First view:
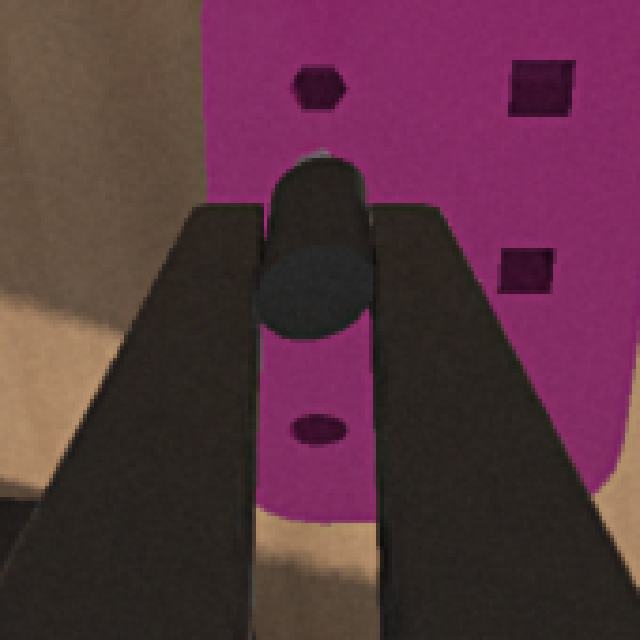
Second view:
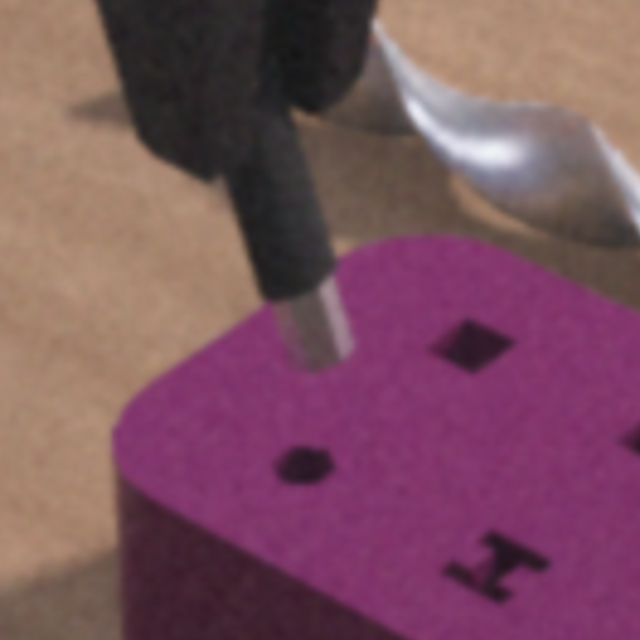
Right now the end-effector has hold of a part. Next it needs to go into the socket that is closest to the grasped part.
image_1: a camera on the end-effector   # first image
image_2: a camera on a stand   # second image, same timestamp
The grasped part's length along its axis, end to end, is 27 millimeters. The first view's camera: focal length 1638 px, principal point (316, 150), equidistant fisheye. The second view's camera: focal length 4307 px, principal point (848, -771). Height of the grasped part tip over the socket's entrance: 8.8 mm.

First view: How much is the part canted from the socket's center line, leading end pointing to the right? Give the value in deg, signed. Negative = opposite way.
0
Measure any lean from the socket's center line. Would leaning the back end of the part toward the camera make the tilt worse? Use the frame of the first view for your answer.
Yes
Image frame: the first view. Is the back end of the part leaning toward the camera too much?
Yes
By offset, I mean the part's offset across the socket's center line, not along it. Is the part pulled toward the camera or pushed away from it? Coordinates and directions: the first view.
pushed
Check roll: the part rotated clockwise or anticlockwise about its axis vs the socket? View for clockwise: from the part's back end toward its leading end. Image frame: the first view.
anticlockwise
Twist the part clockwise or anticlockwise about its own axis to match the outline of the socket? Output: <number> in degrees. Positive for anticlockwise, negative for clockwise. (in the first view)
-23
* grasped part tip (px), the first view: (319, 177)
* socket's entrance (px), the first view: (317, 88)
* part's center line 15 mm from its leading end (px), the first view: (317, 232)
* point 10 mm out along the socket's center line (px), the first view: (318, 162)
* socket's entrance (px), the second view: (304, 465)
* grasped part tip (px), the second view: (323, 359)
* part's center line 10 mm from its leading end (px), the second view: (278, 211)
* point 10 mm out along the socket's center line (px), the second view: (300, 332)
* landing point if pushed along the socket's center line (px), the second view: (326, 476)
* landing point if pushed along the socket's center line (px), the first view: (318, 111)
